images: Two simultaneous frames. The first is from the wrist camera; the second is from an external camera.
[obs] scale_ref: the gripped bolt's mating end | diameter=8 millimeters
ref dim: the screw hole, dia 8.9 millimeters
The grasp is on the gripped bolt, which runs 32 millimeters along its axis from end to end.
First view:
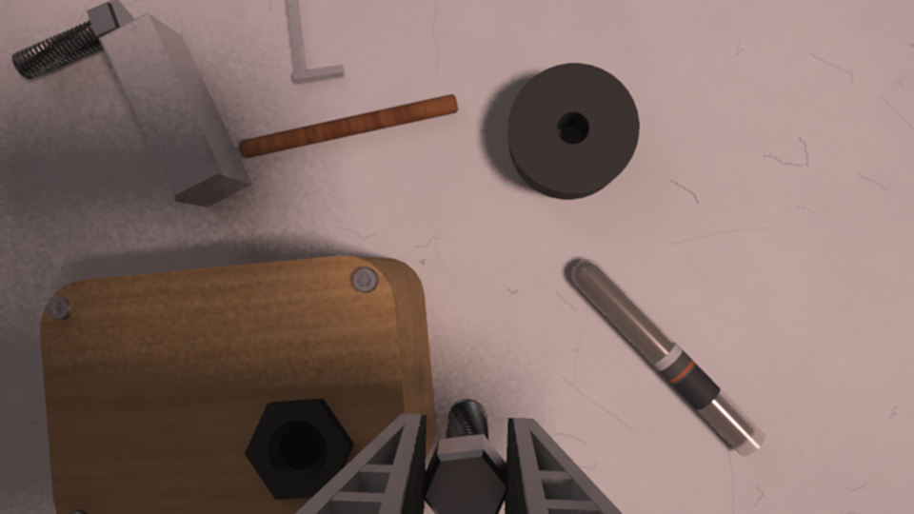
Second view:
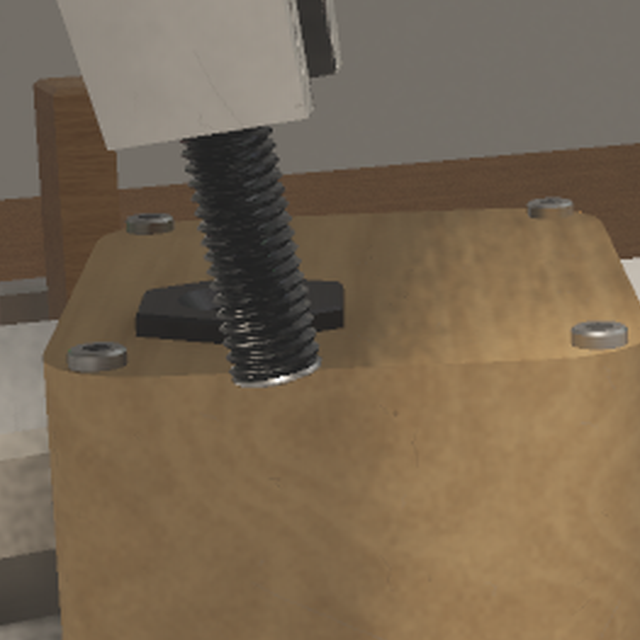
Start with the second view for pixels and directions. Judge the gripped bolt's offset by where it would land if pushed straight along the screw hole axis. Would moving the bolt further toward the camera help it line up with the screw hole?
No

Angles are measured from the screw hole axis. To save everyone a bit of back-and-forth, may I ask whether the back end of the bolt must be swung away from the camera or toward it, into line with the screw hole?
Away

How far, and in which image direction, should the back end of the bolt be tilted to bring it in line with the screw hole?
9° to the right

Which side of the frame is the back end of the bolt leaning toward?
Left

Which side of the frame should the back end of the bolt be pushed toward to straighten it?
Right

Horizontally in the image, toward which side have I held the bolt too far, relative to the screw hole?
The right.

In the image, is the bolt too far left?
No

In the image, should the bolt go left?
Yes
